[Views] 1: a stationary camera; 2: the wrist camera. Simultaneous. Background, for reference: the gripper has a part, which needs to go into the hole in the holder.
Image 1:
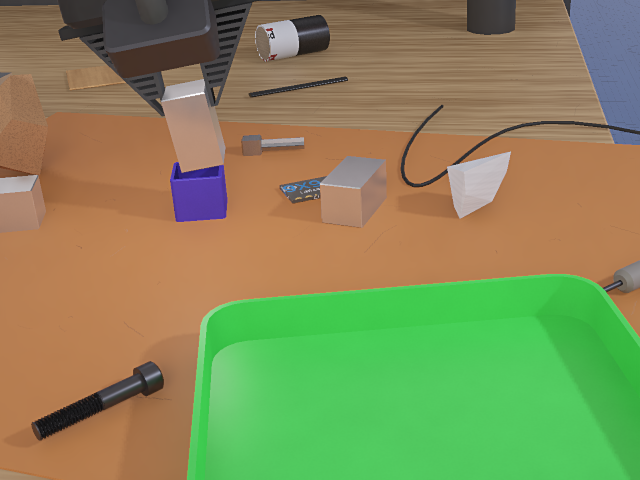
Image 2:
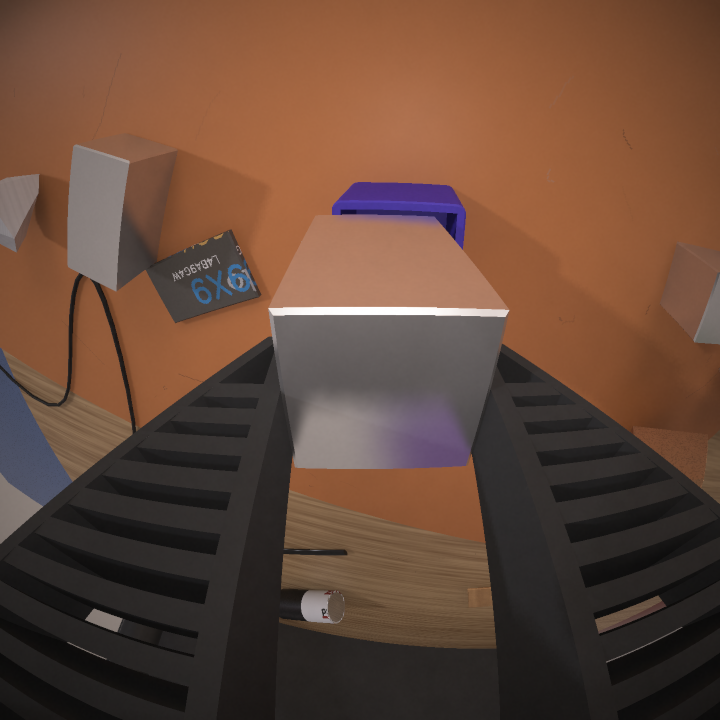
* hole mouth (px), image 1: [197, 169]
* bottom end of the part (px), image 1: [204, 160]
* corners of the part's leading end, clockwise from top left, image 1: [186, 156], [224, 149], [222, 165], [182, 172]
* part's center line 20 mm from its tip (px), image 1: [195, 128]
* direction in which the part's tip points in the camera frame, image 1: [0.19, 0.86, 0.48]
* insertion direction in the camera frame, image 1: [0.05, 0.89, 0.45]
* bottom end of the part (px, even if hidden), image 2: [374, 268]
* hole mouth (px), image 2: [397, 263]
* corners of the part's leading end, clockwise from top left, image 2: [318, 217], [431, 218], [423, 316], [323, 315]
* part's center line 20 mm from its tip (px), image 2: [378, 310]
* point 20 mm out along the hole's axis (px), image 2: [392, 305]
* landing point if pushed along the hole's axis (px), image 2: [376, 259]
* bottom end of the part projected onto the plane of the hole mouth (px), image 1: [205, 169]

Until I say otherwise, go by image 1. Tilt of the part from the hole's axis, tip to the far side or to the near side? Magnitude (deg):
far side, 1.4 degrees

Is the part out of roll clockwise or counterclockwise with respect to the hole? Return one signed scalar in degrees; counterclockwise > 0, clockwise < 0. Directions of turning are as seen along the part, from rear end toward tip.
-1.2

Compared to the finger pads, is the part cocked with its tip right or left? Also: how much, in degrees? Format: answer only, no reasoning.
0.0 degrees

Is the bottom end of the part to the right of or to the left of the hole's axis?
right

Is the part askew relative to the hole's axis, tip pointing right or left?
right

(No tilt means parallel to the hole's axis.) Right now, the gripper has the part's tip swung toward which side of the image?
Right

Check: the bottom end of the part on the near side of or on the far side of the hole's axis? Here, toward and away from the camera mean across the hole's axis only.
near side

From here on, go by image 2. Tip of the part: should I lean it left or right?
Right.

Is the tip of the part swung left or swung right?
It's swung left.
